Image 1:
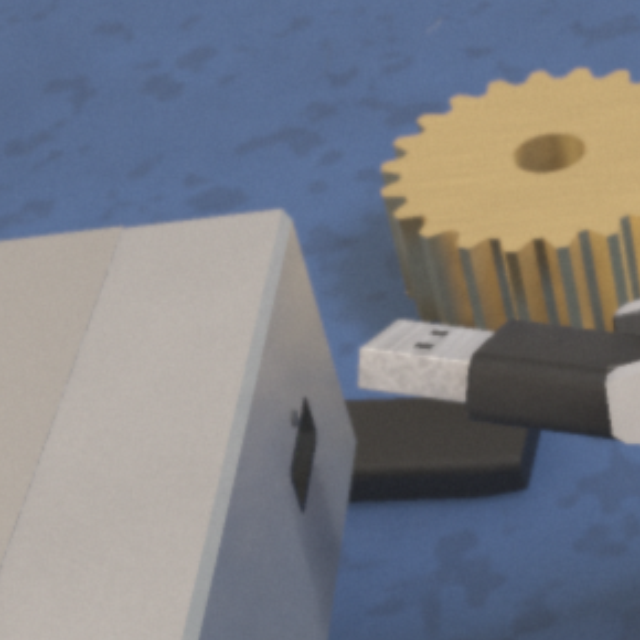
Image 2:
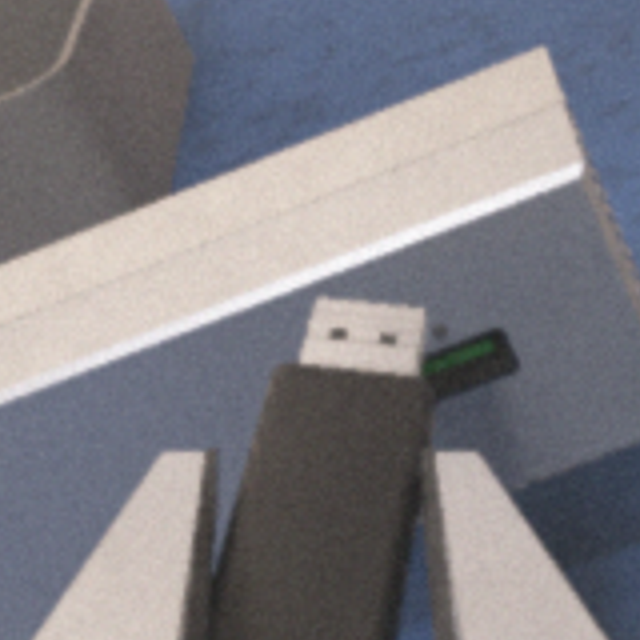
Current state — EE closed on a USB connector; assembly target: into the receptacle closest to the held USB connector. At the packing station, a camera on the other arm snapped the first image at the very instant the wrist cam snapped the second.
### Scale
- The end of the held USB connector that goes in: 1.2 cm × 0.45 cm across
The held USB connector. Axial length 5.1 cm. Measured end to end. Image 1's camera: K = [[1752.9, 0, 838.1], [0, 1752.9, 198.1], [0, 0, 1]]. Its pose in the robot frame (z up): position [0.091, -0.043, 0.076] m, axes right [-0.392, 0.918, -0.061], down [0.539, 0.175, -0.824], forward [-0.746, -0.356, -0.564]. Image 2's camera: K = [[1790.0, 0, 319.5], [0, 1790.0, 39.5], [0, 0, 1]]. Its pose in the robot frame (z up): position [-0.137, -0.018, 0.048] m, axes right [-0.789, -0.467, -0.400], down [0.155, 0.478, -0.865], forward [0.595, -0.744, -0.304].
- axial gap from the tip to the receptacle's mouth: 0.0120 m
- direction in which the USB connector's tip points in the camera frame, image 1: [-0.99, -0.12, 0.06]
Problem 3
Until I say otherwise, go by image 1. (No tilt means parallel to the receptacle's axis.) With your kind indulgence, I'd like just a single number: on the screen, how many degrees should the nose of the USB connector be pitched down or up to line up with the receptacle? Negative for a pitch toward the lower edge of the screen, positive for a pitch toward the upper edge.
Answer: -15°
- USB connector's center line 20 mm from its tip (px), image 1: (561, 377)
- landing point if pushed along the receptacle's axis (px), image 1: (263, 367)
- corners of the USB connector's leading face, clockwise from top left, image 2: (316, 296), (426, 307), (426, 339), (317, 327)
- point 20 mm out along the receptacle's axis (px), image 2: (470, 463)
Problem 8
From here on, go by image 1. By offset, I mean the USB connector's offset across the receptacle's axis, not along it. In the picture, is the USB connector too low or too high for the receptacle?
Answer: It's too high in the picture.
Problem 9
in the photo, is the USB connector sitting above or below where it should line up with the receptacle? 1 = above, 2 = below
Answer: 1
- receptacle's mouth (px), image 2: (457, 368)
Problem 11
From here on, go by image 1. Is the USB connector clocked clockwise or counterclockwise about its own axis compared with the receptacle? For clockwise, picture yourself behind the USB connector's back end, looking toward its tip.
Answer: clockwise
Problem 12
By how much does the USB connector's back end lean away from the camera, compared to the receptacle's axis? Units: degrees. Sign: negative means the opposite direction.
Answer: -7
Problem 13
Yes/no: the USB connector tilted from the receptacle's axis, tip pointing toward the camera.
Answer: no
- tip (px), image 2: (371, 317)
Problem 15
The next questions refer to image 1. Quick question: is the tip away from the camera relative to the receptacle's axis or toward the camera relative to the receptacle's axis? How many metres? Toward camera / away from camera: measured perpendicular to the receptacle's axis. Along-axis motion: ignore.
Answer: toward, 0.0136 m
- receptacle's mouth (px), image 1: (303, 453)
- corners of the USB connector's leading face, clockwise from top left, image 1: (359, 347), (397, 318), (394, 358), (356, 389)
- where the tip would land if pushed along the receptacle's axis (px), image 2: (368, 267)
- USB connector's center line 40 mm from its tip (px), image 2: (304, 607)
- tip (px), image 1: (377, 352)
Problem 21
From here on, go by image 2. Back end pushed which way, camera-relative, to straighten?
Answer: Toward the camera.
